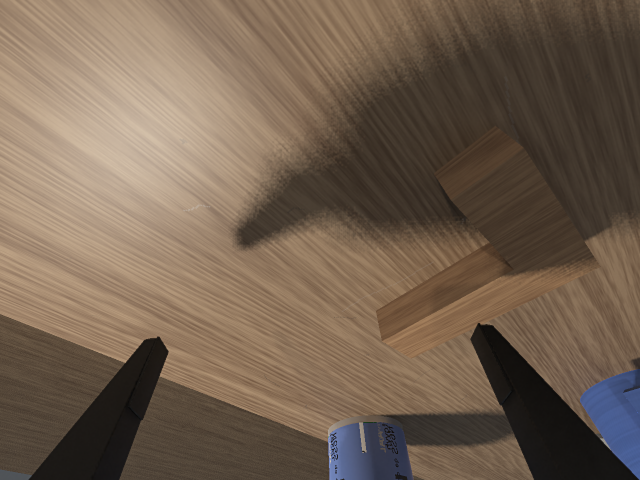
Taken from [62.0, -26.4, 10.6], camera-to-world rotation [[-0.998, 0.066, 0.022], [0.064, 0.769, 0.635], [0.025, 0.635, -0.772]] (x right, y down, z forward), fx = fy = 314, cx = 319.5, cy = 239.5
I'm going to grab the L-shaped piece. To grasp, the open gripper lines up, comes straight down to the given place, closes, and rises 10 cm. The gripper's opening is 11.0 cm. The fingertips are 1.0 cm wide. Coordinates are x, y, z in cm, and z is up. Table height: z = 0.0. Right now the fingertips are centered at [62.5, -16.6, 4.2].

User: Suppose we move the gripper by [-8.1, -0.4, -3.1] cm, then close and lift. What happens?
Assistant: It's held firmly, and lifts cleanly.

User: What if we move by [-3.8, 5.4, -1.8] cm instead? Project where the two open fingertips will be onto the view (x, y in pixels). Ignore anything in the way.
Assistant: [292, 367] and [508, 358]

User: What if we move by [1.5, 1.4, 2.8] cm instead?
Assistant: [102, 452] and [450, 437]
